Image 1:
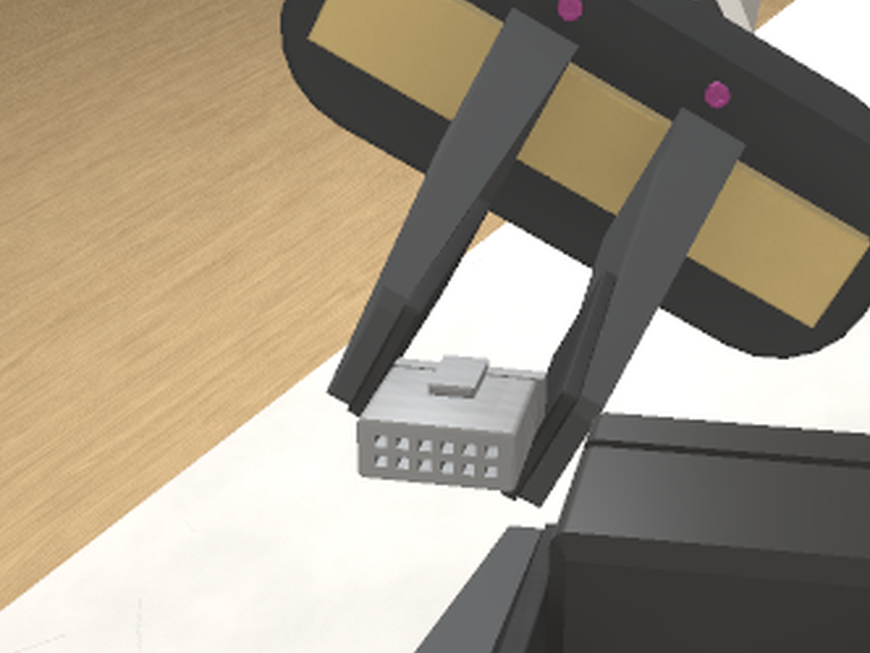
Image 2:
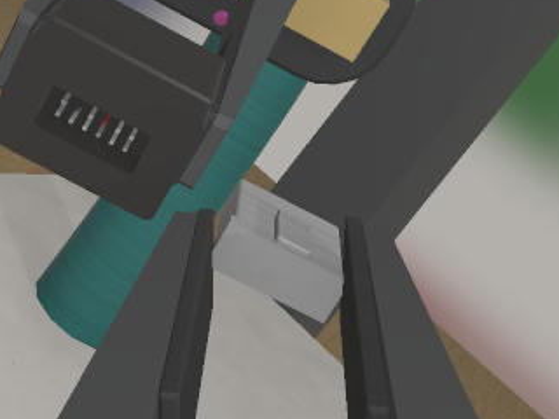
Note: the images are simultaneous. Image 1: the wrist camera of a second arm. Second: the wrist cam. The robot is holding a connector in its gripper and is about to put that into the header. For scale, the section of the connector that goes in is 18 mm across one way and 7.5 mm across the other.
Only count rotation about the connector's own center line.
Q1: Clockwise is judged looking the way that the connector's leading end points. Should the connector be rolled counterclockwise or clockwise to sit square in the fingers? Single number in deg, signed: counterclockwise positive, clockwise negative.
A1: 26
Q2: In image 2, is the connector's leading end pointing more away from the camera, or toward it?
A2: Away
